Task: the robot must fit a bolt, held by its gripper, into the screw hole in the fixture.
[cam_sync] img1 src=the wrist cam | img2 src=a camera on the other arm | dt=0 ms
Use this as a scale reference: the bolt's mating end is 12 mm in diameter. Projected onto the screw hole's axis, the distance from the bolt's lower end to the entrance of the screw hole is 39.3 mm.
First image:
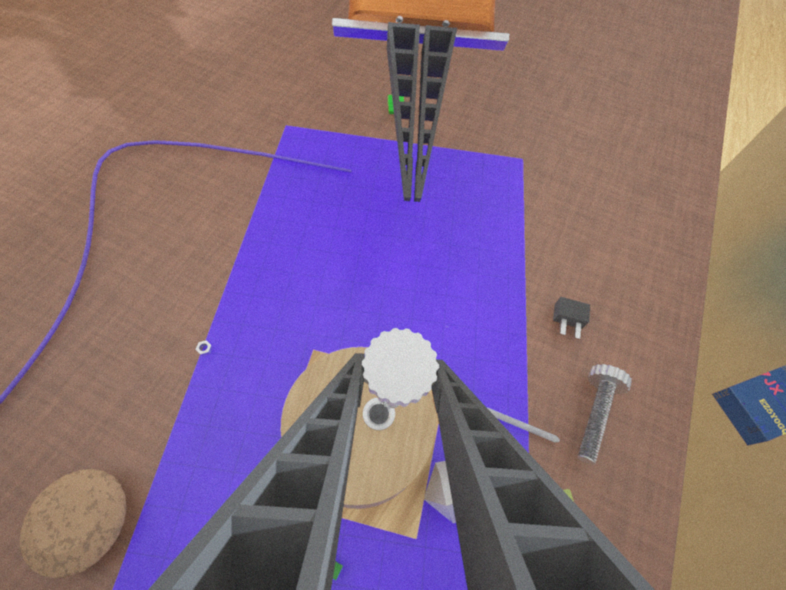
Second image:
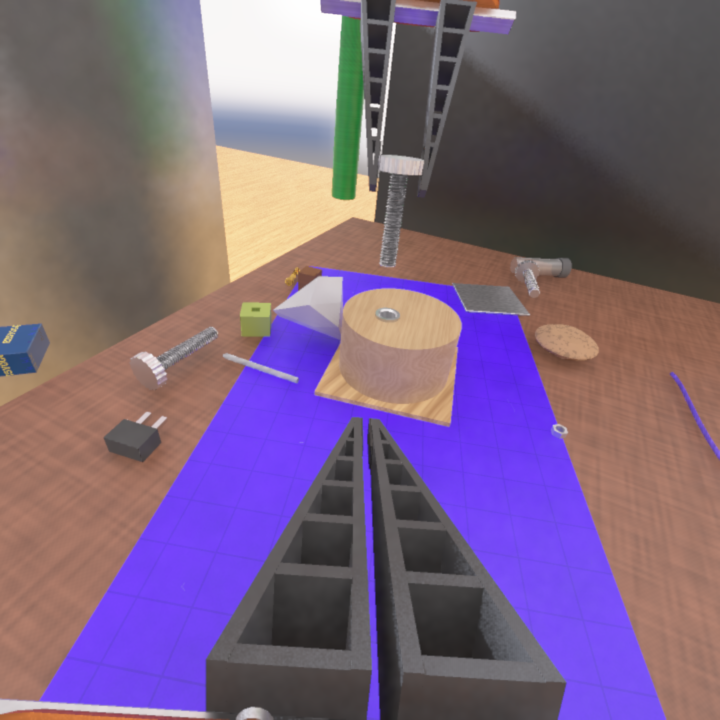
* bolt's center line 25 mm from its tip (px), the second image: [392, 229]
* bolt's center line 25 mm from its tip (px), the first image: [394, 388]
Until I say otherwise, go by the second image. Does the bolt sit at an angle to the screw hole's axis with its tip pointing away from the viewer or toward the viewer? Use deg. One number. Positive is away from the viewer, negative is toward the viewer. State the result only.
-5
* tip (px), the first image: [391, 397]
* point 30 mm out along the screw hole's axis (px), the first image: [380, 400]
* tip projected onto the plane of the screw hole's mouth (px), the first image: [387, 415]
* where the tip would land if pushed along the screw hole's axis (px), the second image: [380, 312]
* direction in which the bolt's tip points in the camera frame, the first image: [-0.05, 0.40, 0.92]
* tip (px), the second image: [387, 264]
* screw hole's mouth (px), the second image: [387, 313]
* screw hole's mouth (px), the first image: [379, 413]
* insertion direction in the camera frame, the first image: [-0.06, 0.48, 0.88]
